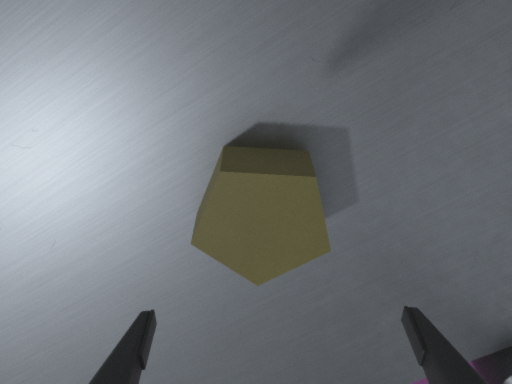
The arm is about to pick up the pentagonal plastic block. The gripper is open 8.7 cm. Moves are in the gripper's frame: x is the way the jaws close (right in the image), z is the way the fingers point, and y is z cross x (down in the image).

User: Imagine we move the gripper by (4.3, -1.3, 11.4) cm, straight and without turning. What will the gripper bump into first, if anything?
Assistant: The pentagonal plastic block

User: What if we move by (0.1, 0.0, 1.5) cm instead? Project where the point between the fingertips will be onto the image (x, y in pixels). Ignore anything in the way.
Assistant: (279, 285)

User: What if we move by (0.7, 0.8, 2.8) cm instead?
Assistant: (291, 277)
